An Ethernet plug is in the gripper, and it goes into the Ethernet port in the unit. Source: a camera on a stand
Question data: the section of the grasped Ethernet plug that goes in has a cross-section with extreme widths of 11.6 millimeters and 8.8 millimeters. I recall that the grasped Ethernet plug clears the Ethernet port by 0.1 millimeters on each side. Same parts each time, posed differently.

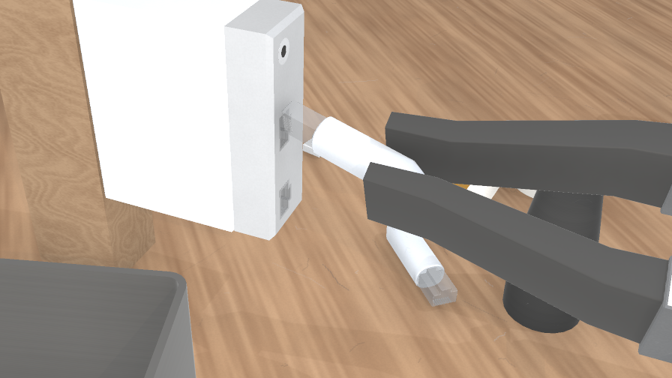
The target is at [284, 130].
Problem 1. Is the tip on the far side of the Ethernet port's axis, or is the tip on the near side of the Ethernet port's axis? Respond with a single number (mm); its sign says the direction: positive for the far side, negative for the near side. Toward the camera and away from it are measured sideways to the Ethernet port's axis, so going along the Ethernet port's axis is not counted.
-3.5
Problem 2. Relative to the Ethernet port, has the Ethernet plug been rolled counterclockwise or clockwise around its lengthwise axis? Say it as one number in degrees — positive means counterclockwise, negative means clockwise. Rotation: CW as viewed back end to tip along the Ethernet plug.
21
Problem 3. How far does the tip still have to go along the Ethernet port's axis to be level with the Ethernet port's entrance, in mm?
1.8 mm

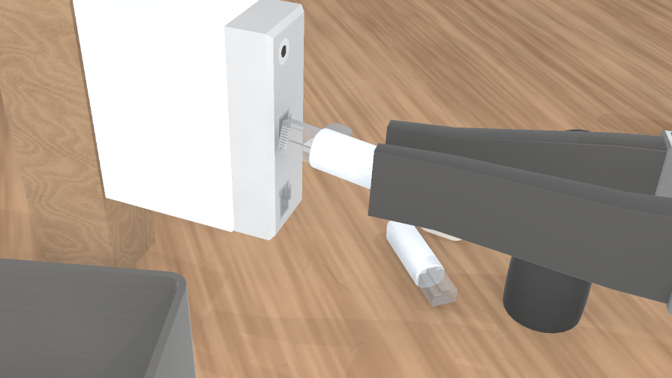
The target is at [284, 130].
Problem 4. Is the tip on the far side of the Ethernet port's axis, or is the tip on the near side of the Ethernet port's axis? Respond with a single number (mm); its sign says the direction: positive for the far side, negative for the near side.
-1.9
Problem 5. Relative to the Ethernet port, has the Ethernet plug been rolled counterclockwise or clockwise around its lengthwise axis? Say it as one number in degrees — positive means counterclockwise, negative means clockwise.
-20
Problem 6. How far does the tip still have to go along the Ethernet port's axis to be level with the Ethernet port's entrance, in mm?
1.1 mm

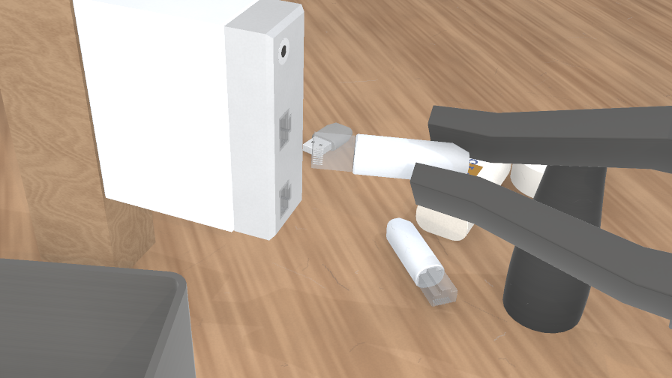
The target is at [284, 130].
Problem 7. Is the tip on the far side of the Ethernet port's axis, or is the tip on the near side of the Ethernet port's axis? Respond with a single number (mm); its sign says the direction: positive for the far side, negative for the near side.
-1.4
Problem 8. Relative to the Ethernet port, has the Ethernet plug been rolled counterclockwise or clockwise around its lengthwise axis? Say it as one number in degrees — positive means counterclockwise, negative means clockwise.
10
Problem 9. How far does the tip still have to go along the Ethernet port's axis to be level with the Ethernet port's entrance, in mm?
12.8 mm

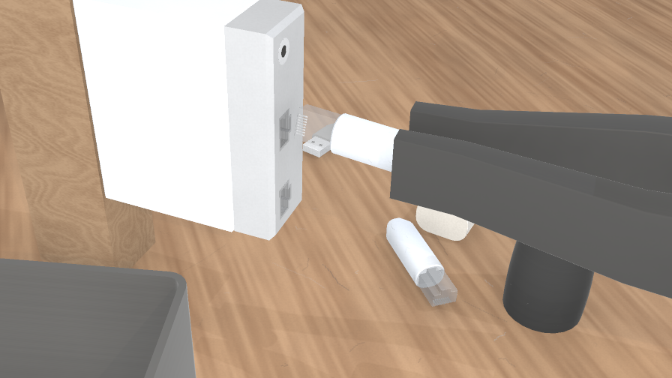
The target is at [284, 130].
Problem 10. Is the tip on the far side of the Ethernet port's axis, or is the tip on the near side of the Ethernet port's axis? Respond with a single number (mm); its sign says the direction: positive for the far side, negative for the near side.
-1.7
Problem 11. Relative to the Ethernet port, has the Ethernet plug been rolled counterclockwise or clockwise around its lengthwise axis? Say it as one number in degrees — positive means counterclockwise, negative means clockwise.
-13
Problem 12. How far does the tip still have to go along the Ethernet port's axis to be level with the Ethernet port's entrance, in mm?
5.9 mm

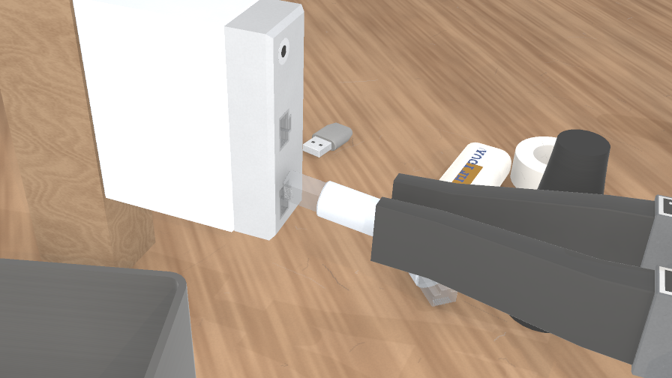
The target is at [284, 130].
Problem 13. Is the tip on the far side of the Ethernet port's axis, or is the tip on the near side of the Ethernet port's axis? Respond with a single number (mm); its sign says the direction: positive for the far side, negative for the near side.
13.5
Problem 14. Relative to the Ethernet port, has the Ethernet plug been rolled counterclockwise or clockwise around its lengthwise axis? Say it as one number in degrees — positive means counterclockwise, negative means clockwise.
21
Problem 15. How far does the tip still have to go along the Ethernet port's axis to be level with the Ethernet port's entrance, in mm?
1.0 mm

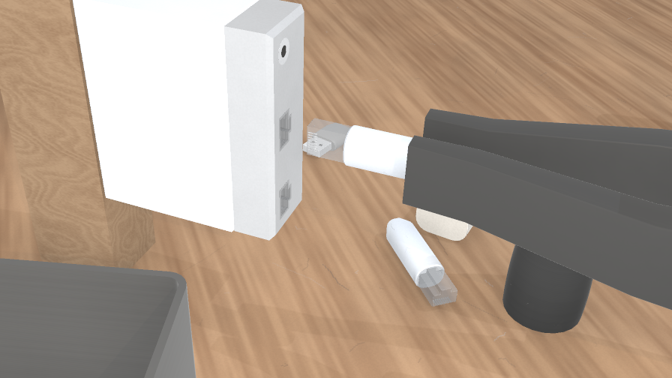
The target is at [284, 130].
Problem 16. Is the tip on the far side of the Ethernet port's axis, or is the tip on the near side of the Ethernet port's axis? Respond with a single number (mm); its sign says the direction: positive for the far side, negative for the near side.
0.0
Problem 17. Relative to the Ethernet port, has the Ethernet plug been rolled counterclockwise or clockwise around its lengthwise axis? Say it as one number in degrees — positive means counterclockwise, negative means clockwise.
0
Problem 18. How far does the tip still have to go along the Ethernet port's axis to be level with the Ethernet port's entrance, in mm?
10.2 mm

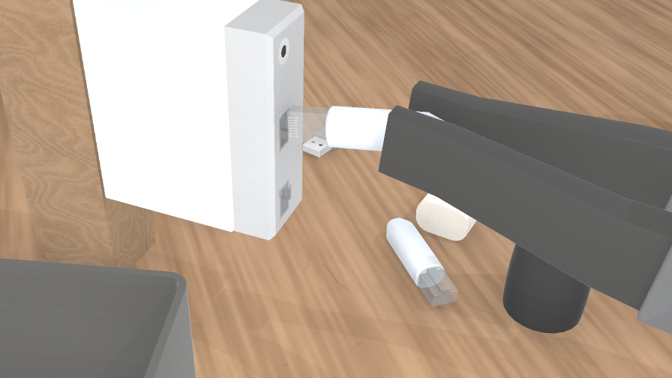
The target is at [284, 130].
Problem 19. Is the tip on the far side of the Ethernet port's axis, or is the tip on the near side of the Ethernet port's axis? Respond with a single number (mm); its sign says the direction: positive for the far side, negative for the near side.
-1.9
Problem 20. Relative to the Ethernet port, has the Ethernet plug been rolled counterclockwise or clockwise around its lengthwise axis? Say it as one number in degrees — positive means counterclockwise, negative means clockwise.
-8
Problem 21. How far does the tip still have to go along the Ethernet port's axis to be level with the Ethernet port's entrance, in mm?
2.4 mm

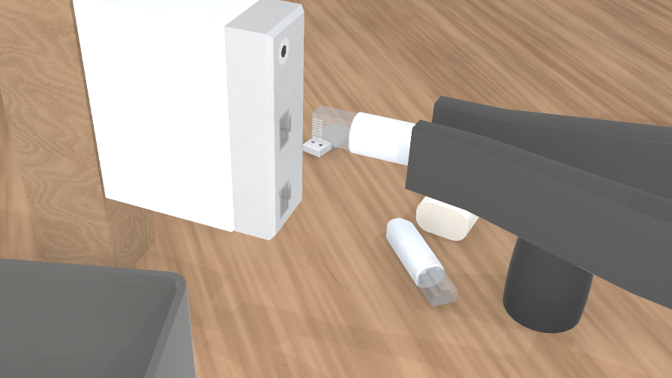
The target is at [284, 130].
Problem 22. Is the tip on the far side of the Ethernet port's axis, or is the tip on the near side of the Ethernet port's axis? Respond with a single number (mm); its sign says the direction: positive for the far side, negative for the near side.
-2.6
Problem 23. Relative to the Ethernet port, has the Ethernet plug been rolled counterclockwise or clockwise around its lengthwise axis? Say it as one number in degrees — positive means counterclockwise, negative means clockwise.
-2
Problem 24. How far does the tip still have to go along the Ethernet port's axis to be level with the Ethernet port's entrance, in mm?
11.9 mm
